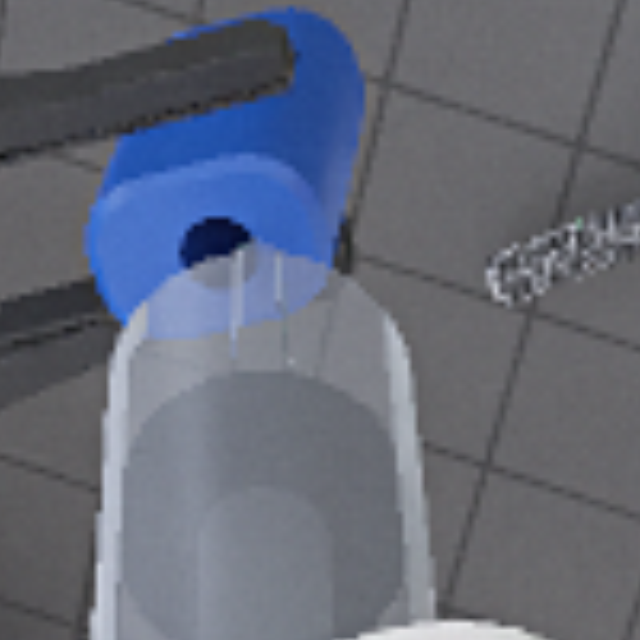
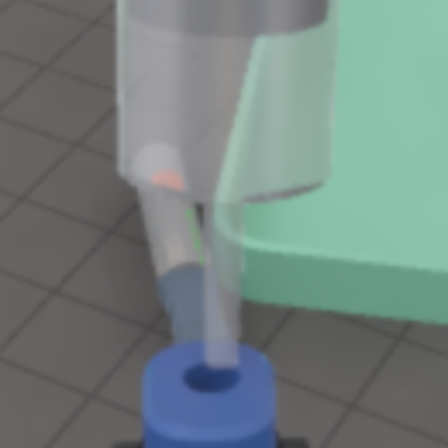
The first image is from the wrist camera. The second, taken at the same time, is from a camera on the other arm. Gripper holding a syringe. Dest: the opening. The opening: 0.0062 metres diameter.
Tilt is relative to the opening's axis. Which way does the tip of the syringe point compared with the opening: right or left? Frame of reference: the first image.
Left

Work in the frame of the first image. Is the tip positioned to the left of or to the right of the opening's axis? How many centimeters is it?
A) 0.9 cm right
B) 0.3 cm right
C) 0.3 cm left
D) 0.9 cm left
B

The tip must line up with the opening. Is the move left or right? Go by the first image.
Left
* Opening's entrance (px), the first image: [220, 254]
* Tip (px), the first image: [258, 261]
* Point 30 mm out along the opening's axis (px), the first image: [168, 438]
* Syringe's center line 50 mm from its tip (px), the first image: [264, 596]
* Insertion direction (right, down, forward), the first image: [0.10, -0.55, 0.83]
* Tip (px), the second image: [221, 360]
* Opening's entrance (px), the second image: [211, 377]
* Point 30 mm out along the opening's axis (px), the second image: [205, 112]
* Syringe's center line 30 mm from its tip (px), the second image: [226, 85]
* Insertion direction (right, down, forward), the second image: [0.01, 0.82, 0.57]
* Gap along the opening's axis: 0.0 cm
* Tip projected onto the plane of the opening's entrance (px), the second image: [221, 363]
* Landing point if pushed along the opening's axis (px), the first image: [258, 259]

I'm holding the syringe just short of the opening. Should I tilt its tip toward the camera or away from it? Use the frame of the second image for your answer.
Away from the camera.

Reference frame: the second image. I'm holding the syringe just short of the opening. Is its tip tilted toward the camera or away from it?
Toward the camera.
